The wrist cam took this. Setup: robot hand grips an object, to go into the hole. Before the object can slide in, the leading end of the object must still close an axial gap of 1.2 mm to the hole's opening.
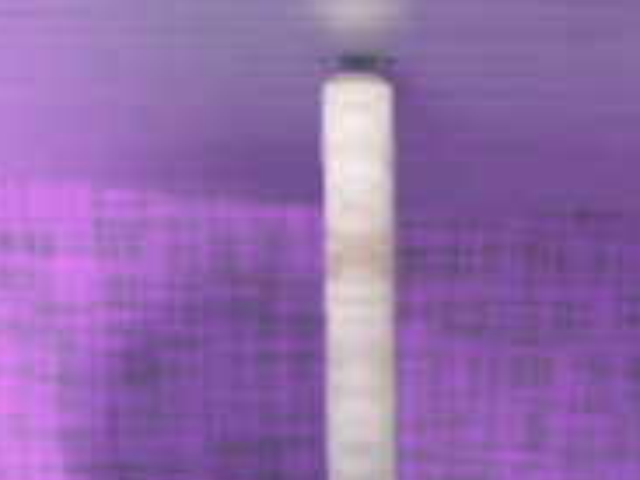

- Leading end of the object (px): (357, 77)
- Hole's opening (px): (357, 61)
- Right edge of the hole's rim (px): (395, 61)
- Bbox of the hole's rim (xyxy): [319, 53, 395, 68]
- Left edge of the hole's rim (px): (319, 60)
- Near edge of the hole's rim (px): (357, 53)
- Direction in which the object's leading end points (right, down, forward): [0.00, -0.99, -0.12]
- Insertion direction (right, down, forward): [0.00, -0.99, -0.12]
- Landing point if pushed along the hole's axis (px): (357, 61)
